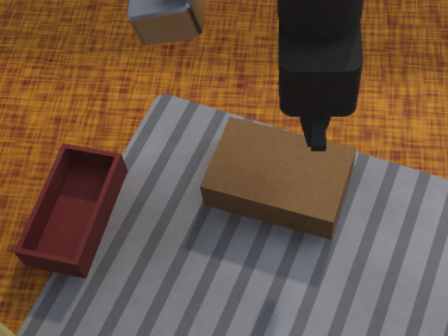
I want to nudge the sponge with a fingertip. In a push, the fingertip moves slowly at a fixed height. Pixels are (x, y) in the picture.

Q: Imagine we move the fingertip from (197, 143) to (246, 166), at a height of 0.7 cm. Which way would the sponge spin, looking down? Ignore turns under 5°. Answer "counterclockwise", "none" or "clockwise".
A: none

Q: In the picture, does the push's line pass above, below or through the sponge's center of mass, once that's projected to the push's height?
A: Through it

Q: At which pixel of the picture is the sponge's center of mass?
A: (279, 176)

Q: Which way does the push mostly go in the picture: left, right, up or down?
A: right
